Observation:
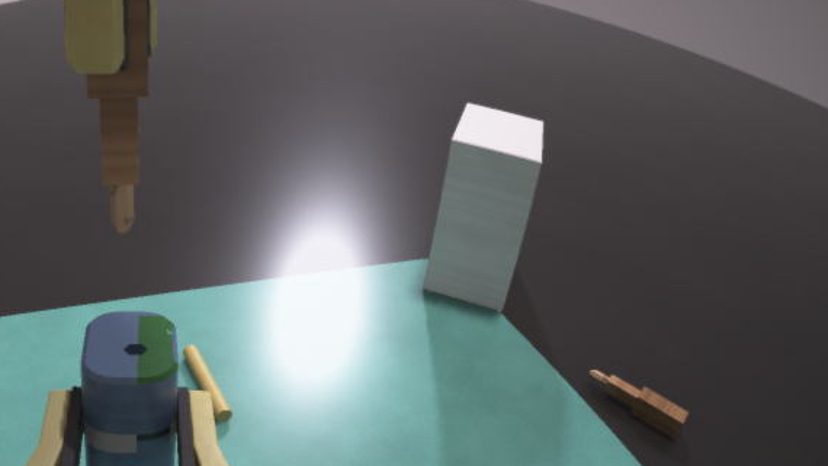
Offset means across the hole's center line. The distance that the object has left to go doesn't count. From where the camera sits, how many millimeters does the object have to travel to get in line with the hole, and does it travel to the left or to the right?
2.0 mm, to the right
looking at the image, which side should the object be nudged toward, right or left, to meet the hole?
right
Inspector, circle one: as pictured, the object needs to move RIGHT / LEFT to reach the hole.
Right
